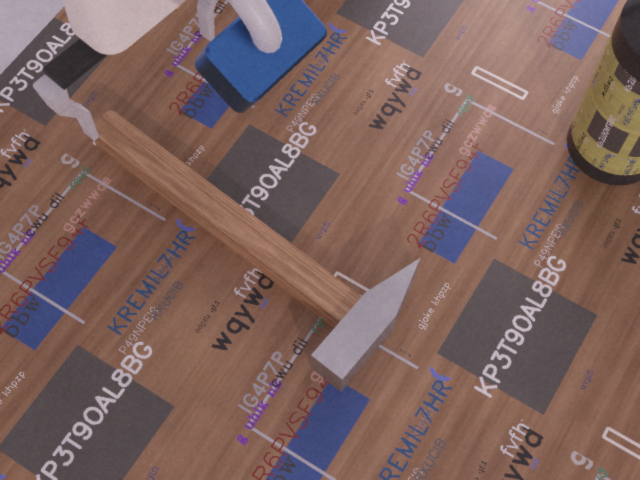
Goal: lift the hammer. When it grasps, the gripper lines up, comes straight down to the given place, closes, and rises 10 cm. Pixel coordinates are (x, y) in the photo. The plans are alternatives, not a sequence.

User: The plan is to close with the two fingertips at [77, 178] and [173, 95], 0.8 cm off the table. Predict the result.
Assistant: It swings in the fingers, since they grip too far from its center of mass.

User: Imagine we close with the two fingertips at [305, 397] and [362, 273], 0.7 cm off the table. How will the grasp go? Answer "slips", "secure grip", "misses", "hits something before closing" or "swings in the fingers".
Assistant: secure grip

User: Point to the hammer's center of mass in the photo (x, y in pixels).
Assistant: [344, 313]

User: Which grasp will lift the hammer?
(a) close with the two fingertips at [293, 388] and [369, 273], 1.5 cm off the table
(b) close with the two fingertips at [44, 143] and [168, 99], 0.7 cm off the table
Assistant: (a)

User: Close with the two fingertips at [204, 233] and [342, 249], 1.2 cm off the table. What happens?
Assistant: It swings in the fingers, since they grip too far from its center of mass.

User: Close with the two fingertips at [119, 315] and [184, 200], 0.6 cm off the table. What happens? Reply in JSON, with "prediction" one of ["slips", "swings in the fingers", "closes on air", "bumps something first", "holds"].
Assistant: {"prediction": "bumps something first"}
